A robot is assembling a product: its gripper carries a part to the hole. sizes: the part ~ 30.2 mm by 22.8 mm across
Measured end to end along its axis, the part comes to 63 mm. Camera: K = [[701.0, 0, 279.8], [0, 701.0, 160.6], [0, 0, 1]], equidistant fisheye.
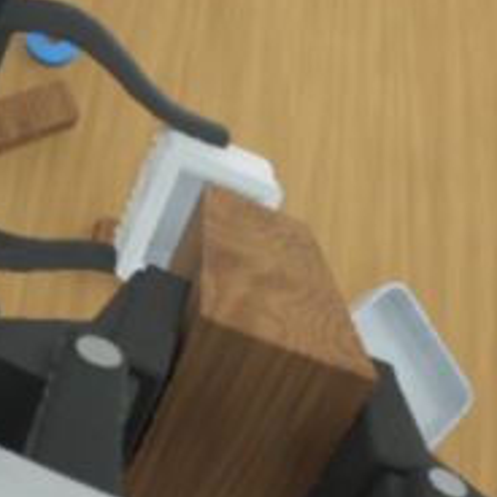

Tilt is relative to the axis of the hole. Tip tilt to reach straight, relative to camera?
3° toward the camera.

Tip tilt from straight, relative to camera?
3° away from the camera.

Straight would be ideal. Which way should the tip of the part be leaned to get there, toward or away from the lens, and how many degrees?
Toward the lens, 3°

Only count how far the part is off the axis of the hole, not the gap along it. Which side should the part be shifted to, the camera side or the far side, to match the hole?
The far side, 18.0 mm.

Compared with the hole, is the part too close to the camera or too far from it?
Too close

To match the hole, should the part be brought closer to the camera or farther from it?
Farther

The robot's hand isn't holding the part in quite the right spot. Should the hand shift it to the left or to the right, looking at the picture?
It should shift it to the left.

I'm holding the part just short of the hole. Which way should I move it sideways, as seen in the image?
Left.

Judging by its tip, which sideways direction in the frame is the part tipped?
Right

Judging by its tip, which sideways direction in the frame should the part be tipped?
Left
